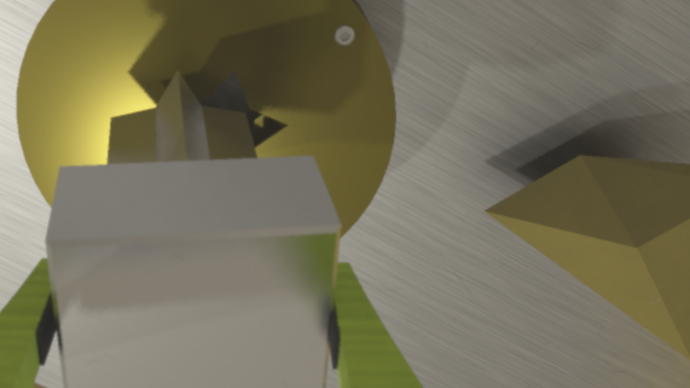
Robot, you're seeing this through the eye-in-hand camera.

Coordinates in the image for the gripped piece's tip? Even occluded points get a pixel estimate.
[179, 132]

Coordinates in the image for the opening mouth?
[222, 131]

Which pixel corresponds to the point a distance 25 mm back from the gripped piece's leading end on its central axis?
[182, 175]

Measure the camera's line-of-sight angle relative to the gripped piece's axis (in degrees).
27.5

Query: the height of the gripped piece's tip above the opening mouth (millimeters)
12.6

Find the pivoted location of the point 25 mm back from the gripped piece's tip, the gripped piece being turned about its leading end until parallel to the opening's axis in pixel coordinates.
[169, 169]

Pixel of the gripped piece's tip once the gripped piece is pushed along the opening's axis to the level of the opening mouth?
[183, 116]

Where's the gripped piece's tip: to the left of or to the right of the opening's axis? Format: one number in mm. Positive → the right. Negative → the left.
-12.9

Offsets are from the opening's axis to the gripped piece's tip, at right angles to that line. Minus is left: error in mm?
-12.9 mm

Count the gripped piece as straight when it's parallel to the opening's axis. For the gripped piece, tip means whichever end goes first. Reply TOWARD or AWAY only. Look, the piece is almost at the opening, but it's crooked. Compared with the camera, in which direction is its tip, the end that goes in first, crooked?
TOWARD

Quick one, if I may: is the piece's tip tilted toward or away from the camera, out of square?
Toward

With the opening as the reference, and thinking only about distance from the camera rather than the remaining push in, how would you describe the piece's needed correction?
Further from the camera

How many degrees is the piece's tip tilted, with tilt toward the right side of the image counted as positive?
-8.5°

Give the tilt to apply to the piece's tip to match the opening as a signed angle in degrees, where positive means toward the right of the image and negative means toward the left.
+8.5°

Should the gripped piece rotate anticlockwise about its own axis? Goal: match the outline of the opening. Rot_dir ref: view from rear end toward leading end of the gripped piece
no

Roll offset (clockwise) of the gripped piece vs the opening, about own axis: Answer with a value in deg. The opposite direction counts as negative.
-10.2
